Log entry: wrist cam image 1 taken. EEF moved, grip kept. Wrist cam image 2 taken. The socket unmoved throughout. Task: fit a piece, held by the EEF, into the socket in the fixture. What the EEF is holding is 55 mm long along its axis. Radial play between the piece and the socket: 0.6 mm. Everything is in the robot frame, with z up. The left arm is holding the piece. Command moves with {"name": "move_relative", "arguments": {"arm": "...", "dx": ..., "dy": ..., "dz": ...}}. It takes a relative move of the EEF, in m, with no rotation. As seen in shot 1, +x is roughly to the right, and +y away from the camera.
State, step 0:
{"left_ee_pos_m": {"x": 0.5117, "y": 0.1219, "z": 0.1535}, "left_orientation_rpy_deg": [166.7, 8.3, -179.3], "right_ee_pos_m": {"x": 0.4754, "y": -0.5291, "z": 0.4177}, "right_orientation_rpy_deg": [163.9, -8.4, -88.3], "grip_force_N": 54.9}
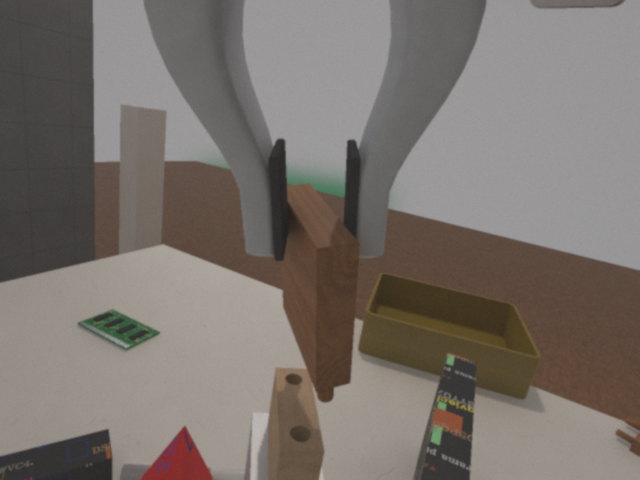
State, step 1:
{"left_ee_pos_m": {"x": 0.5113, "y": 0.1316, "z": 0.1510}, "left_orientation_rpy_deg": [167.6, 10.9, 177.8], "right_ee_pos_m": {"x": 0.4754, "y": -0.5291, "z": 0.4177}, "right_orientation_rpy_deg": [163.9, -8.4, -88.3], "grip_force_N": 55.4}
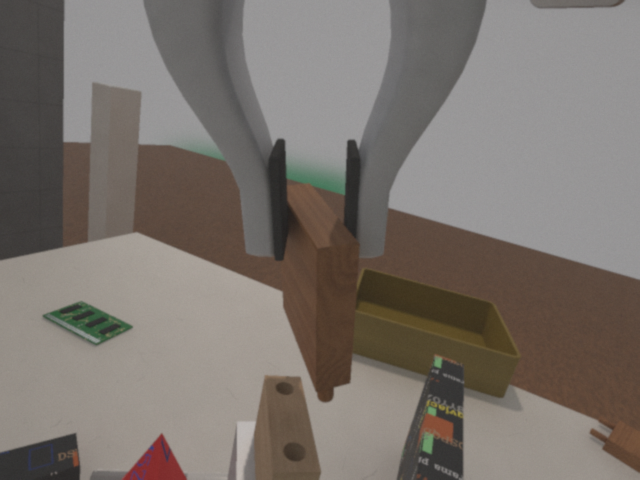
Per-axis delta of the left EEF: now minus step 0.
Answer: {"x": -0.0004, "y": 0.0097, "z": -0.0025}
